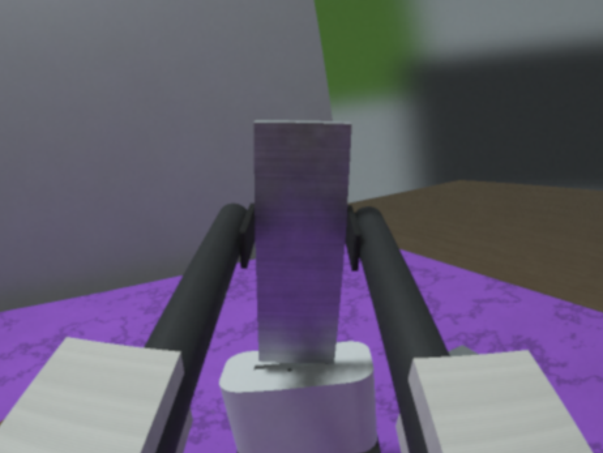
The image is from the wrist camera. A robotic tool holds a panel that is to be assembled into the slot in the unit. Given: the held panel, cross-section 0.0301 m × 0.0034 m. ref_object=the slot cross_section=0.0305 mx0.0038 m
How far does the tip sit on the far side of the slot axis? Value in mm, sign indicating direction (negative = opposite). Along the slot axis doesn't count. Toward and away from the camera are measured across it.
-4.0
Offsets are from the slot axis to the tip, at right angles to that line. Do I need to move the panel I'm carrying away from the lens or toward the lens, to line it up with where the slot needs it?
I need to move it away from the lens.
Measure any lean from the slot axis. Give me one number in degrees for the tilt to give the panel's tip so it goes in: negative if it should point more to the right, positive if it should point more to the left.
-8°
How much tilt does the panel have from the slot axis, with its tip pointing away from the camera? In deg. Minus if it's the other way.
11
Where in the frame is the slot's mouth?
[290, 364]
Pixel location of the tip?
[296, 360]
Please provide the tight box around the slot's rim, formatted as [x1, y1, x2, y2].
[253, 358, 327, 369]
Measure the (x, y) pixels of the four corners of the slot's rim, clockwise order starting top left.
[254, 365], [326, 358], [327, 363], [253, 369]
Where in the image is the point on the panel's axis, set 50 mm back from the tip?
[300, 248]
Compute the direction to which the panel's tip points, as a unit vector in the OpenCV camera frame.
[-0.01, 0.94, 0.34]
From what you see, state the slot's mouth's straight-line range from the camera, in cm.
17.0 cm
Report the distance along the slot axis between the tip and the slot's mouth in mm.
3.6 mm
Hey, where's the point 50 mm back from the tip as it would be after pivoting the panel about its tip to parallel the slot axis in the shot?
[278, 241]
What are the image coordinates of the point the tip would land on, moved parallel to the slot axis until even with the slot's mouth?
[297, 368]
